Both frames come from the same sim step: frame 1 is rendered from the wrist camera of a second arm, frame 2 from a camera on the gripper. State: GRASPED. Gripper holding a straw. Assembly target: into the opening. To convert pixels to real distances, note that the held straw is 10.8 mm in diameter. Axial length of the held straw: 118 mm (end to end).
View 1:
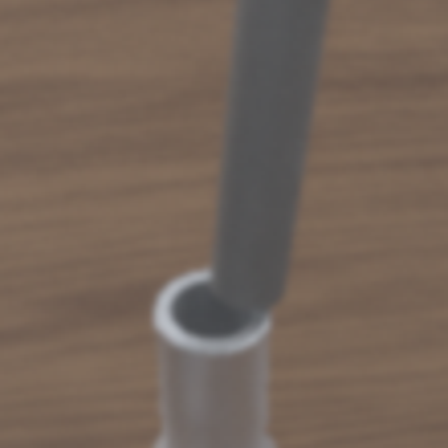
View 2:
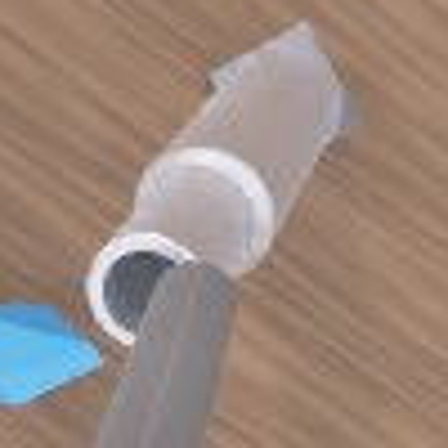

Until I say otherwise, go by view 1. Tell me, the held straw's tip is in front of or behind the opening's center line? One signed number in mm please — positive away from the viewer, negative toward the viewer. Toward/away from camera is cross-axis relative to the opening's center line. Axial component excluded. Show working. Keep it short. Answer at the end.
View 1: tip at (247, 285), opening at (212, 308)
View 2: tip at (195, 301), opening at (148, 295)
Let g be the gap along the axis, d the offset away from view 1's camera, and s the offset to the right in view 1
s ≈ 4.8 mm
In view 1 it looks 3.3 mm out along the axis: 0.71 g + 0.7 d - 0.02 s = 3.3
In view 2 it looks -2.8 mm out along the axis: 0.41 g - 0.9 d + 0.11 s = -2.8
Solving: g = 0.8 mm, d = 4.1 mm
Answer: 4.1
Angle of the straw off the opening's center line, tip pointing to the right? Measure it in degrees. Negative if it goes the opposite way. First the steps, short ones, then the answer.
Tip at (247, 285)
30 mm back along its center line: (271, 96)
If it were straight, that would be at (251, 104)
The difference has a component of 19.5 px to the right
At about 8.3 px/mm, that's 19.5 / 8.3 = 2.3 mm
Its back end leans asin(2.3 / 30) = 4° that way, so its tip points to the left
Answer: -4
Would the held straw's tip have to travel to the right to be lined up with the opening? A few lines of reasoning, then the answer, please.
Tip at (247, 285), opening at (212, 308)
Gap along the axis ≈ 0.7 mm
Pushed straight in, it lands at (247, 288)
Its miss has a component of 34.7 px to the right
Scale that way ≈ 7.24 px/mm
Offset = 34.7 / 7.24 = 4.8 mm
Answer: No
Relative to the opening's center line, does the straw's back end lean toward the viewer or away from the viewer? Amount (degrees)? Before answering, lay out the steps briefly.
If it were straight, the straw would be seen about 47° from end-on
It's seen about 51° from end-on
Its back end leans 51 - 47 = 4° away from the viewer, so its tip points toward the viewer
Answer: 4 degrees away
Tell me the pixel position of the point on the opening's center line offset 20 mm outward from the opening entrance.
(211, 194)
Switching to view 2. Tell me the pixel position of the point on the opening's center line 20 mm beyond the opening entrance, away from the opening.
(107, 353)
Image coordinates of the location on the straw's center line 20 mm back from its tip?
(177, 360)
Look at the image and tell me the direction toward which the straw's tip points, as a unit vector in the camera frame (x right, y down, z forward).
[-0.05, -0.44, 0.90]
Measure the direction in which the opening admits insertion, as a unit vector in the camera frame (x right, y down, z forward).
[0.06, -0.44, 0.90]
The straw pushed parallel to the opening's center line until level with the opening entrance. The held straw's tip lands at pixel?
(196, 299)
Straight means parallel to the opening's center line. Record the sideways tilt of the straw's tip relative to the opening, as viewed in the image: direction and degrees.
Left, 6°
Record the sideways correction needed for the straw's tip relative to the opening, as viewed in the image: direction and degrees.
Right, 6°
